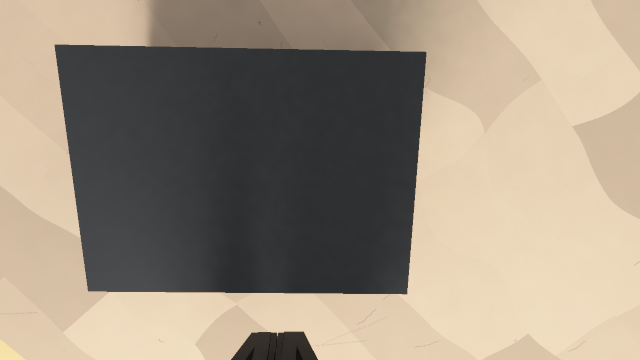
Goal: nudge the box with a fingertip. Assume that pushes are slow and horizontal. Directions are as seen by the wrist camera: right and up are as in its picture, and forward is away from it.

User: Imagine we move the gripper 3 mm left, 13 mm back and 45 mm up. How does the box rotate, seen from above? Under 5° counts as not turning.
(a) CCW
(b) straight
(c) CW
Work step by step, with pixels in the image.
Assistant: The push goes from [278, 352] to [259, 171].
In the image, it goes mostly up.
The center of mass is at [259, 154].
The push's line passes through the center of mass.
Pushing up, through the center of mass, slides it with almost no turn.
Answer: b
